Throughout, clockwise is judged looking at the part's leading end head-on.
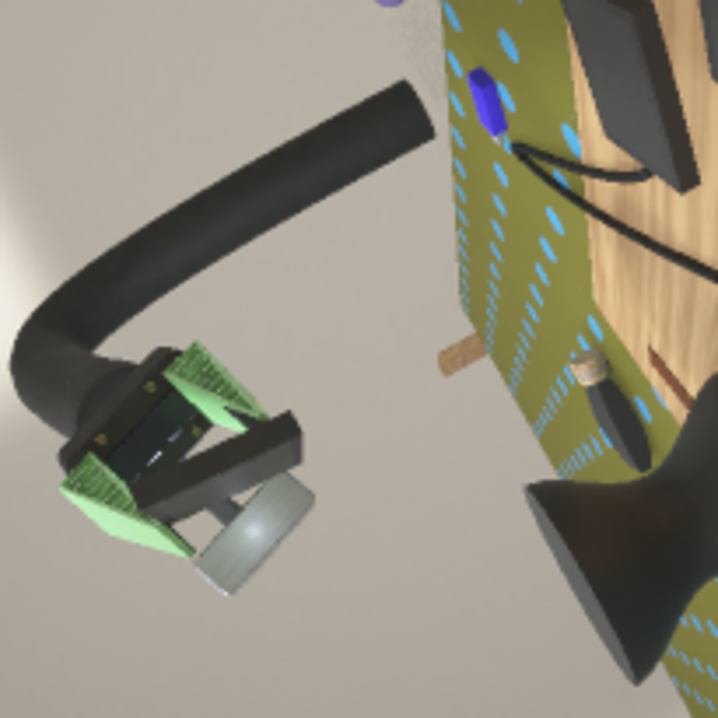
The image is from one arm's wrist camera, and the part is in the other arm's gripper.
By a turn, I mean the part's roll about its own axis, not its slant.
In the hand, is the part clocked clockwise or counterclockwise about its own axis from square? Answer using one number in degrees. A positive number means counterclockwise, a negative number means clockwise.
-23
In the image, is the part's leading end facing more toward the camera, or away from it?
Toward
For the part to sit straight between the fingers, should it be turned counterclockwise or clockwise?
Counterclockwise
